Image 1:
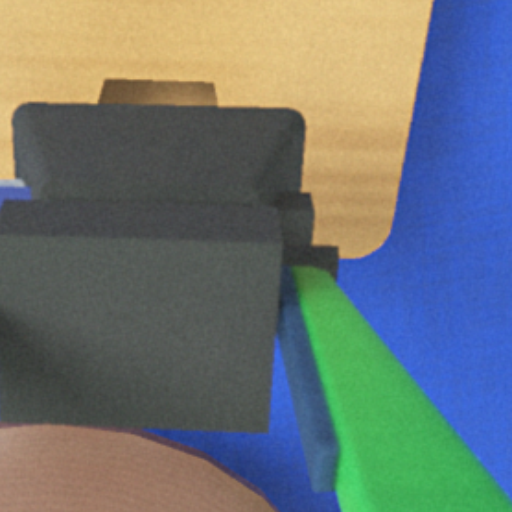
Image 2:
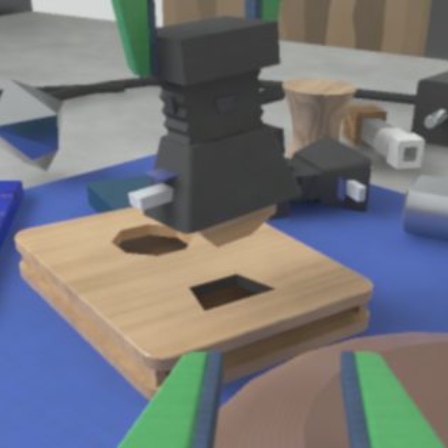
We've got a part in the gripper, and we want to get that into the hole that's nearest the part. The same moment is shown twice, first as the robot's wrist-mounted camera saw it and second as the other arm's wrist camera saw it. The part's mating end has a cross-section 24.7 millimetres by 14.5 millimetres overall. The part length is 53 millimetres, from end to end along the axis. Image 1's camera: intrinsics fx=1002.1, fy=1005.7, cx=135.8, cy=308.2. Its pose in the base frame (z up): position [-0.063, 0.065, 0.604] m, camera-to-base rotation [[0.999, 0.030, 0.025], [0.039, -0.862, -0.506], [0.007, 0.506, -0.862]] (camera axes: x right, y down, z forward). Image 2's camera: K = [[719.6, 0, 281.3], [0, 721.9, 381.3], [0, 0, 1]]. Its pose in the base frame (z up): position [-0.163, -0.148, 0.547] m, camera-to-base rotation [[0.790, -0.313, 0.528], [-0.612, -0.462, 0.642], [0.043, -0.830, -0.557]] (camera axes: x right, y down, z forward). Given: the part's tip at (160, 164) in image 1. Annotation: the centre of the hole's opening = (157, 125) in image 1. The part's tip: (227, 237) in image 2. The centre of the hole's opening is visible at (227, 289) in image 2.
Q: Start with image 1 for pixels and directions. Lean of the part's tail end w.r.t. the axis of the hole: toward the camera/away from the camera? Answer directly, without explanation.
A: toward
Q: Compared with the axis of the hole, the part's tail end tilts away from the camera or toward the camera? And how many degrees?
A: toward, 4.1°
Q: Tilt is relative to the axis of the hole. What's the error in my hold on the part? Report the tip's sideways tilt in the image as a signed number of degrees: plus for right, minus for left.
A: 4.2°
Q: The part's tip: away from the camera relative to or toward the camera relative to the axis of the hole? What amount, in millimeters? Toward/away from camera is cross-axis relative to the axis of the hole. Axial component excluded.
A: 0 mm
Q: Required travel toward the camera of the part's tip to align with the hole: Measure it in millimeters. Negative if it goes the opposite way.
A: 0
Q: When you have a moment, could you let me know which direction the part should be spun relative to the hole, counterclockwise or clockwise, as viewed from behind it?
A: Clockwise
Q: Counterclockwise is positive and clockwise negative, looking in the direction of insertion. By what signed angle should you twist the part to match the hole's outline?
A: -2.2°
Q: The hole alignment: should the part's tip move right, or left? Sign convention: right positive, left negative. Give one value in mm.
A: 0
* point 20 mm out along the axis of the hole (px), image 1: (160, 174)
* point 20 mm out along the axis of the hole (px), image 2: (227, 224)
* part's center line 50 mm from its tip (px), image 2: (206, 42)
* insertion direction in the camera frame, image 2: [-0.04, 0.83, 0.56]
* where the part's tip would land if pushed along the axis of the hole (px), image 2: (227, 289)
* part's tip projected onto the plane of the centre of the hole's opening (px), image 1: (157, 125)
